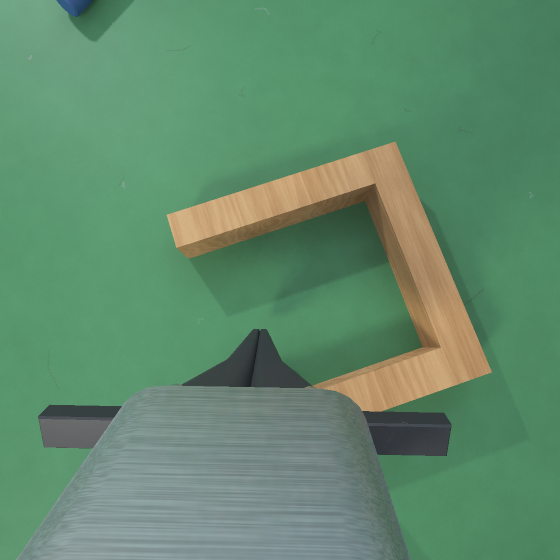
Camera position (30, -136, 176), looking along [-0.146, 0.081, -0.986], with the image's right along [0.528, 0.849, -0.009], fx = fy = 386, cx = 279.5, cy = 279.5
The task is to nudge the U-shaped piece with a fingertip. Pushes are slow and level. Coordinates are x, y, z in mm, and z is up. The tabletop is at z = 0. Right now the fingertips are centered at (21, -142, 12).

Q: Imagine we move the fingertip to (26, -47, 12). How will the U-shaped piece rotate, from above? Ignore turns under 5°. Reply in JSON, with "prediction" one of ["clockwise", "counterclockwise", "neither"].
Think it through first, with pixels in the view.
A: The push goes from (260, 334) to (449, 228).
In the view, it goes mostly right.
The center of mass is at (345, 285).
The push's line passes through the center of mass.
Pushing right, through the center of mass, slides it with almost no turn.
Answer: {"prediction": "neither"}

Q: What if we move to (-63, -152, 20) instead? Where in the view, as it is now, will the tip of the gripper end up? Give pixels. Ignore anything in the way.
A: (138, 177)
